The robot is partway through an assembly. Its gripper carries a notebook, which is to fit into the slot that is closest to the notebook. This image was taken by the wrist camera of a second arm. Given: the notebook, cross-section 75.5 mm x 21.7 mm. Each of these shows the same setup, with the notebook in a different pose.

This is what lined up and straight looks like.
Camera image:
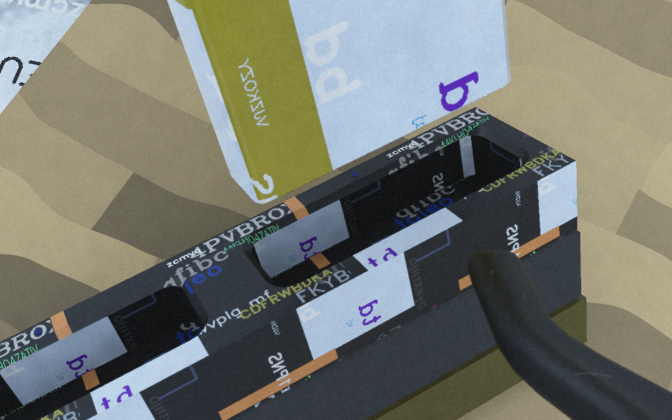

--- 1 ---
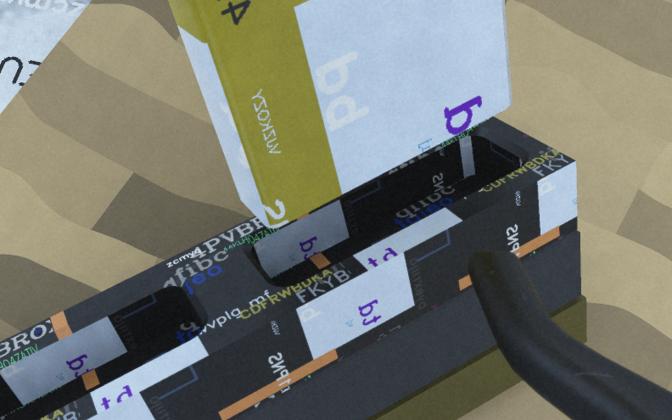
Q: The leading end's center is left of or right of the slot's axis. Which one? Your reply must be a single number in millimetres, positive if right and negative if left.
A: 0

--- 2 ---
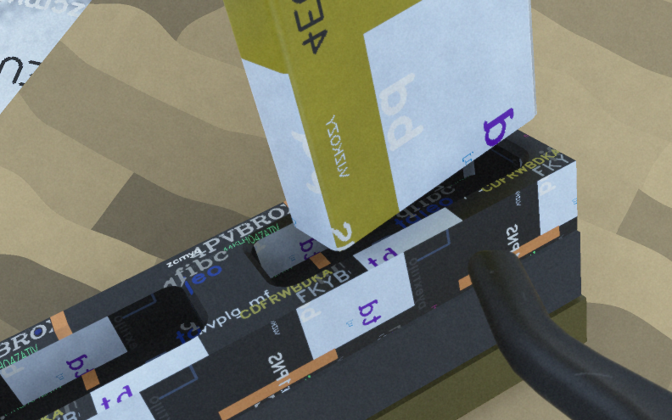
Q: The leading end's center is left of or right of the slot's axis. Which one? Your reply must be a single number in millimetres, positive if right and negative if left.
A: +10

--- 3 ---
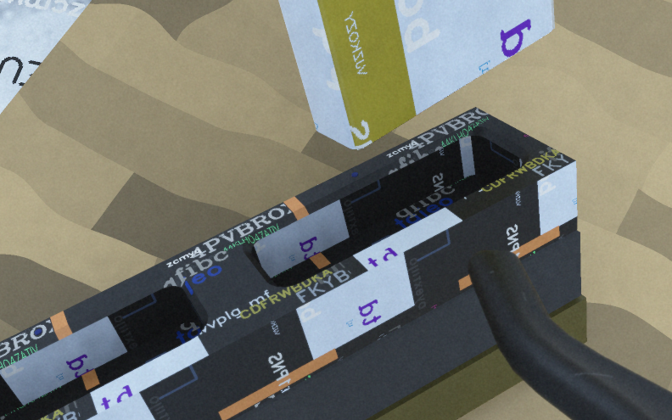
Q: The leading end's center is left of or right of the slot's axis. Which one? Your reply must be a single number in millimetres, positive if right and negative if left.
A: +20

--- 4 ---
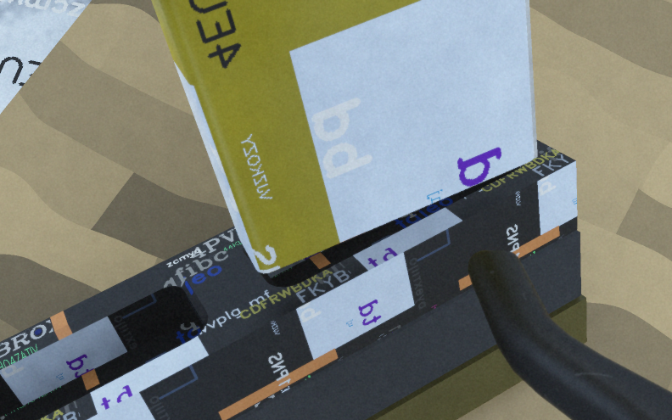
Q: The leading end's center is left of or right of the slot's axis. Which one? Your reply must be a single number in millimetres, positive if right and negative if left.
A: 0

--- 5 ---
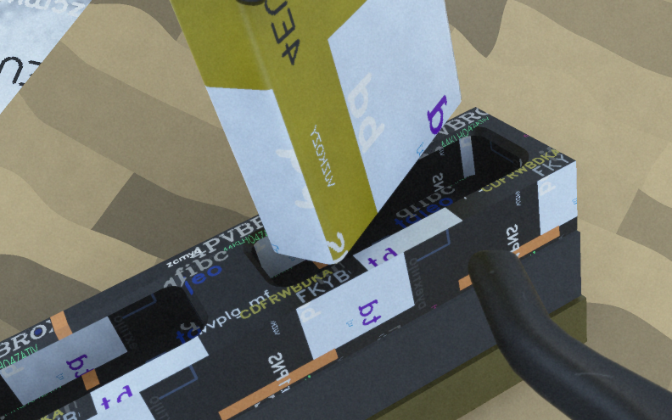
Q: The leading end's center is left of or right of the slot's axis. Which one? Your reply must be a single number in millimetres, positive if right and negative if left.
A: -2

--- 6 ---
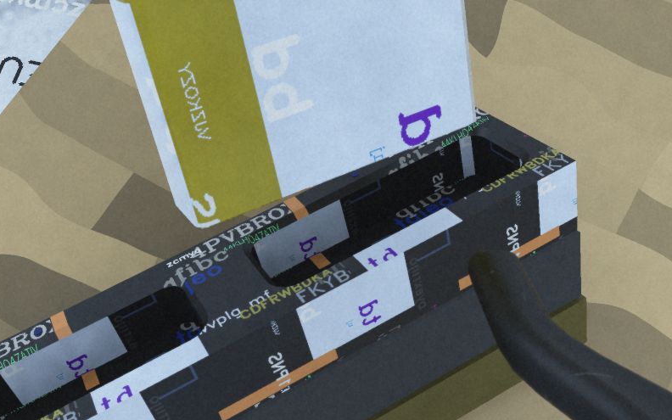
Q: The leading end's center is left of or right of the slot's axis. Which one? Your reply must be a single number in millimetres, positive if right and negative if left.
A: -13

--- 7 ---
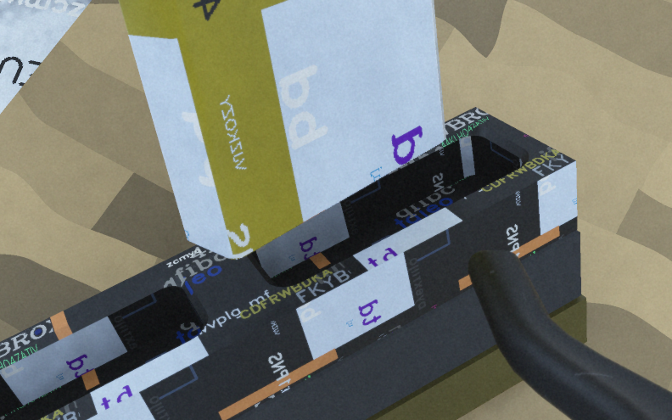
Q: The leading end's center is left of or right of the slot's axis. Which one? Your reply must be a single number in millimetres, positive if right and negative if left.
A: -15
